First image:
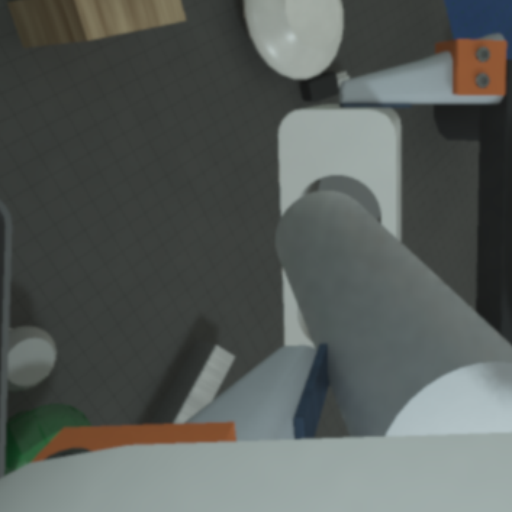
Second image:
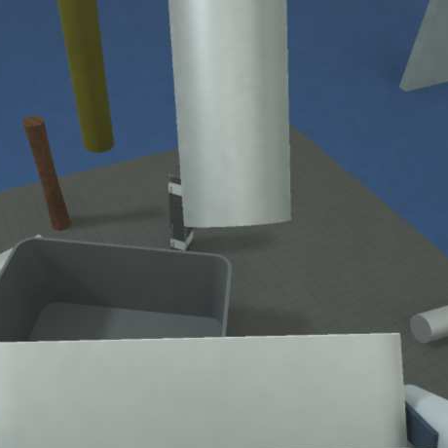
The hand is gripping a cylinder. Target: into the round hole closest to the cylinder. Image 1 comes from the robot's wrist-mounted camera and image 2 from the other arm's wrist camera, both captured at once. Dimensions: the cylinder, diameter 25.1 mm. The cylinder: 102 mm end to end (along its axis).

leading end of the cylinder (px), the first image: (324, 238)
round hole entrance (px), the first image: (338, 217)
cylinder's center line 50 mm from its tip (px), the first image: (371, 305)
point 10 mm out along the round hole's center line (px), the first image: (333, 224)
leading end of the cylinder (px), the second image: (237, 222)
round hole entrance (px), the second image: (240, 337)
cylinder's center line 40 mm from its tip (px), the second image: (228, 37)
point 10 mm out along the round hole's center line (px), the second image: (239, 293)
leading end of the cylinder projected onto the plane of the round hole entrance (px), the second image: (240, 337)
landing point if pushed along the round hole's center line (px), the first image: (338, 217)
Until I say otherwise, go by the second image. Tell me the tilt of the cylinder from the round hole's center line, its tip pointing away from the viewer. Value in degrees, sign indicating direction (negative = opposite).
18
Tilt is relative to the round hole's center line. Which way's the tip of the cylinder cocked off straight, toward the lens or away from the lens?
Away
